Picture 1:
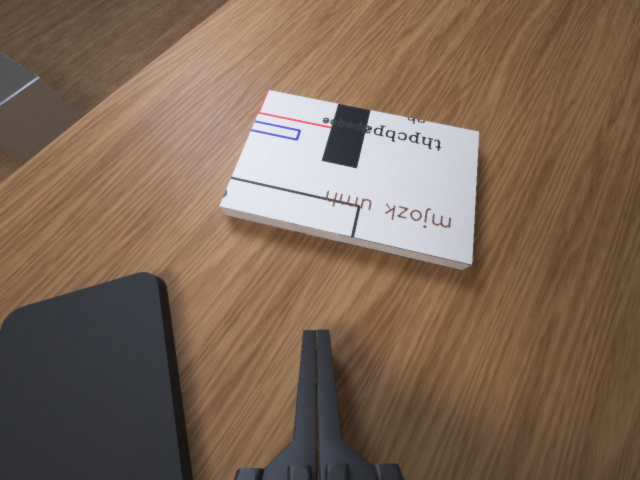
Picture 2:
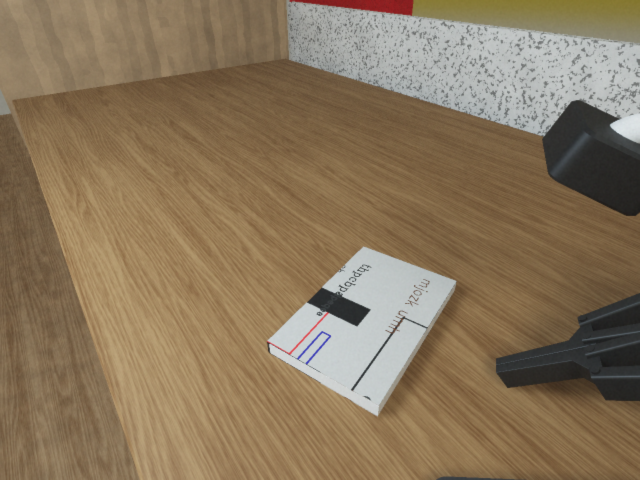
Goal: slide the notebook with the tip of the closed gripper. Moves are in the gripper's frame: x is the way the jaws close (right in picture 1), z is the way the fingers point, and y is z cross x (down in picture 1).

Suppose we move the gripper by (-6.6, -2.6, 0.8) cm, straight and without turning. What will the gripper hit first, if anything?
Nothing

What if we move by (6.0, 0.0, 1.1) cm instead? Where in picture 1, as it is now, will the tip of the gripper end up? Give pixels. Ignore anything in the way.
(431, 321)
